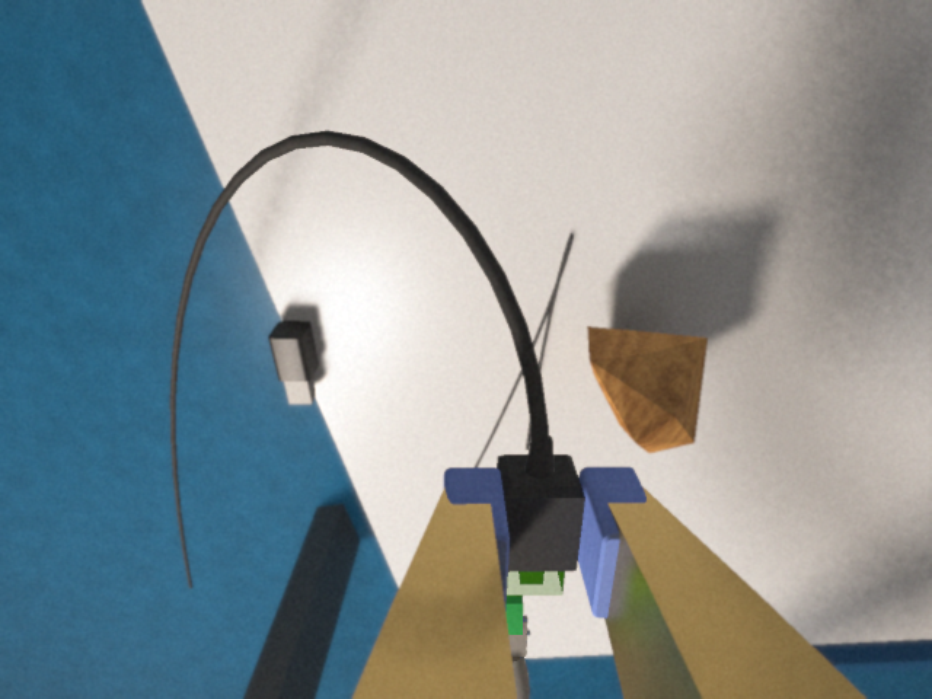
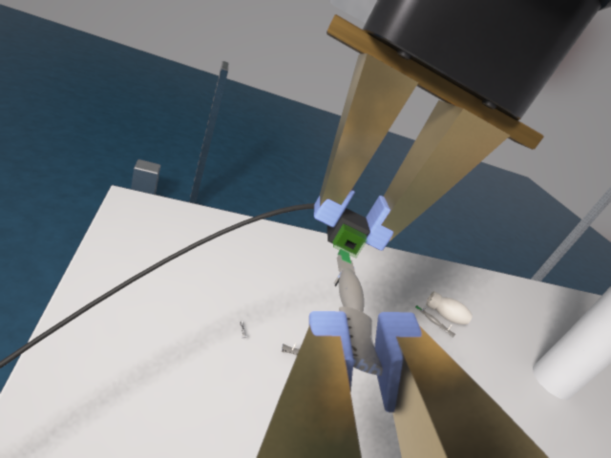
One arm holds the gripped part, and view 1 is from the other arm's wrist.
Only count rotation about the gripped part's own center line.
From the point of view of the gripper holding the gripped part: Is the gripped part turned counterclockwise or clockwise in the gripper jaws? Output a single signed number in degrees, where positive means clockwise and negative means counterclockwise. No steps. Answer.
25

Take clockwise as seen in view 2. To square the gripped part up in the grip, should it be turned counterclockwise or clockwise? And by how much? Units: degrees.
25 degrees counterclockwise

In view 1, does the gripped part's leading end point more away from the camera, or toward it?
Toward
